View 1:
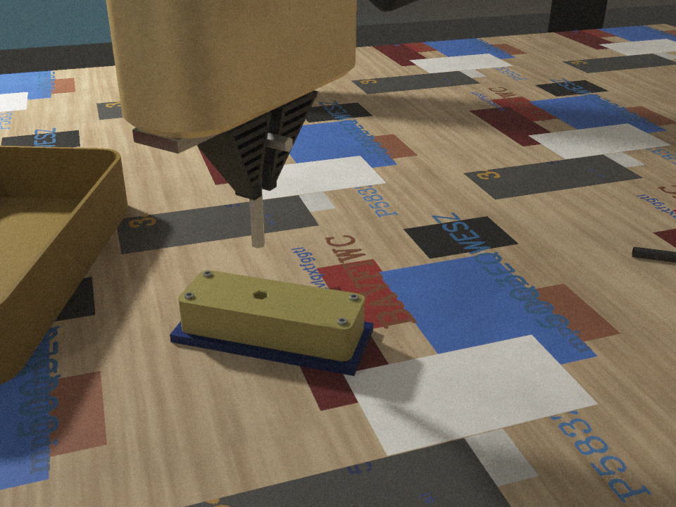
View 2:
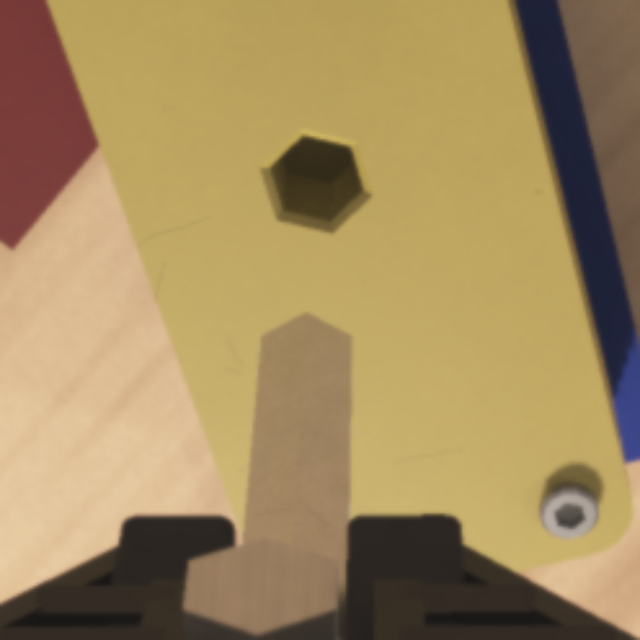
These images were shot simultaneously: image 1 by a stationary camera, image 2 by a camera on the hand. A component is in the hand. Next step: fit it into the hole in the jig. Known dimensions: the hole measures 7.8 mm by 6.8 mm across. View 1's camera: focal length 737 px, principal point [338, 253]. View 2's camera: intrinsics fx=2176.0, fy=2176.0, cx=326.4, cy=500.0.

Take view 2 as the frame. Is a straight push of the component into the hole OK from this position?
No. Twist the component 15° counterclockwise, as seen from its back end. Then guide it straight in.
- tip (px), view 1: [258, 245]
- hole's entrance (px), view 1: [260, 294]
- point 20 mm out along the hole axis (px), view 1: [259, 262]
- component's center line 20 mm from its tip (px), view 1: [256, 210]
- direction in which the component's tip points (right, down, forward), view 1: [-0.01, 0.87, 0.49]
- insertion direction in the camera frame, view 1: [-0.01, 0.87, 0.49]
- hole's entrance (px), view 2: [316, 182]
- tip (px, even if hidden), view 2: [307, 355]
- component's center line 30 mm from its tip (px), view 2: [294, 603]
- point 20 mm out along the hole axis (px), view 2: [310, 292]
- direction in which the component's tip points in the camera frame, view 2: [0.02, -0.52, 0.85]
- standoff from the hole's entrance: 30 mm
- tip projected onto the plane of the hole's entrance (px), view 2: [316, 181]
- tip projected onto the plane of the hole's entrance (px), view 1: [260, 294]
